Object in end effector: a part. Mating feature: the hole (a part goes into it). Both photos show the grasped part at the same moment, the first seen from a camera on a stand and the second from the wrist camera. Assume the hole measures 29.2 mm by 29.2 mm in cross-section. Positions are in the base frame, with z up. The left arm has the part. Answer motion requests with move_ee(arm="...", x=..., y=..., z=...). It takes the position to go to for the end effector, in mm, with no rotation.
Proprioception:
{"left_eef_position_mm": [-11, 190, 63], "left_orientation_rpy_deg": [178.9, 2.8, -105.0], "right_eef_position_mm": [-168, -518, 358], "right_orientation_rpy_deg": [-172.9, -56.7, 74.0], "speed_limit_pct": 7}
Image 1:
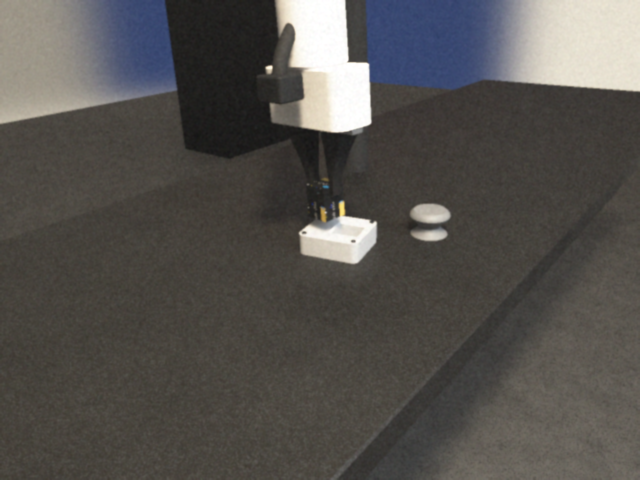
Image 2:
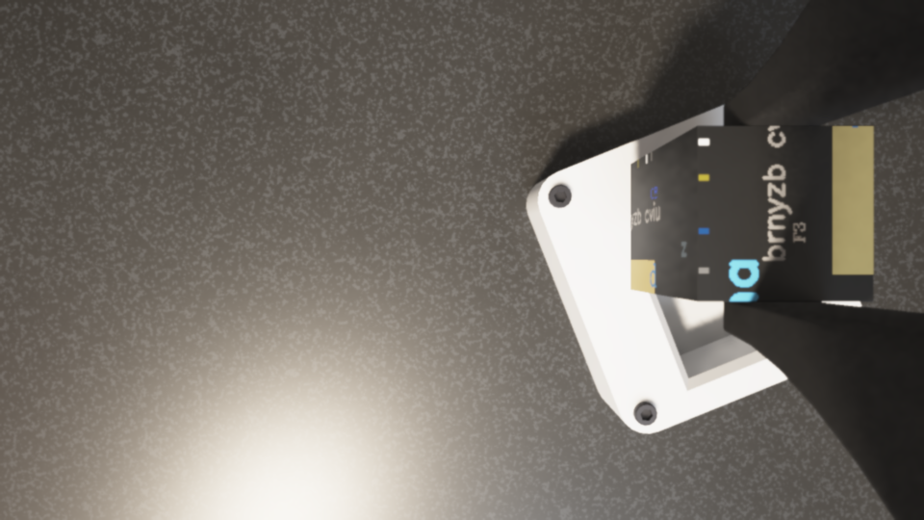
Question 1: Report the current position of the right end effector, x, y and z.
[-168, -518, 358]
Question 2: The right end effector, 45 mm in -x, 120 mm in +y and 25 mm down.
move_ee(arm="right", x=-213, y=-398, z=333)
